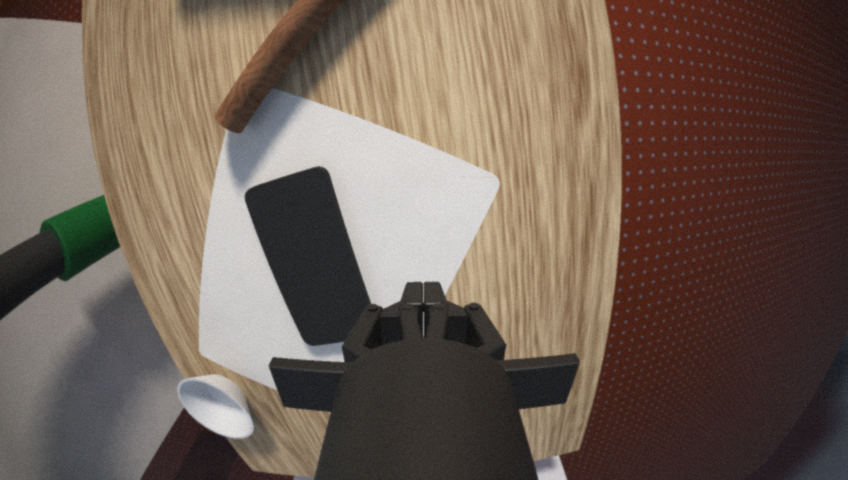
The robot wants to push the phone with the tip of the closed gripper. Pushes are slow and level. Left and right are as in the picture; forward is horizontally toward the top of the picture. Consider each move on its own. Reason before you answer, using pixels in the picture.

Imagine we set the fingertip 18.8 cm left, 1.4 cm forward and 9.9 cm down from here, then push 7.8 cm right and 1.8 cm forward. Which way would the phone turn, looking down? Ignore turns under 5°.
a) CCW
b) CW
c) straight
Center of mass: (312, 265)
Path: (212, 221) to (285, 198)
Looking along the push, its line passes 6.2 cm left of the center of mass.
Pushing on the left turns it clockwise.
Answer: b

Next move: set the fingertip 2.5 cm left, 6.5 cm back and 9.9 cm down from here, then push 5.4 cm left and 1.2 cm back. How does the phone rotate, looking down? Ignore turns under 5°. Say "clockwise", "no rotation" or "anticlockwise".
Center of mass: (312, 265)
Path: (394, 305) to (336, 316)
Looking along the push, its line passes 5.3 cm left of the center of mass.
Pushing on the left turns it clockwise.
Answer: clockwise

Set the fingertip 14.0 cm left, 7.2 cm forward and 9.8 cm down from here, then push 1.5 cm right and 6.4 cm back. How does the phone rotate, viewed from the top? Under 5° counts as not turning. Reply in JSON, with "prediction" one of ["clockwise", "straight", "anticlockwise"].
Center of mass: (312, 265)
Path: (247, 152) to (272, 228)
Looking along the push, its line passes 2.4 cm right of the center of mass.
Pushing on the right turns it counterclockwise.
Answer: {"prediction": "anticlockwise"}

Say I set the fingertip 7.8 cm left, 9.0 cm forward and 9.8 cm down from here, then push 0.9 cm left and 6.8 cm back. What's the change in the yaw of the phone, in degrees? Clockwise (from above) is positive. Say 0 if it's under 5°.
Center of mass: (312, 265)
Path: (318, 123) to (313, 210)
Looking along the push, its line passes 0.1 cm left of the center of mass.
That leaves almost no lever to turn it.
Answer: 0

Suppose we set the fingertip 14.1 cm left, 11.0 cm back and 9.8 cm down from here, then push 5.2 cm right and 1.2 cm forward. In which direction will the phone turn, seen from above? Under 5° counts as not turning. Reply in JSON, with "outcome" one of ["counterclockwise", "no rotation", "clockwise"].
Center of mass: (312, 265)
Path: (281, 340) to (328, 333)
Looking along the push, its line passes 7.1 cm right of the center of mass.
Pushing on the right turns it counterclockwise.
Answer: {"outcome": "counterclockwise"}
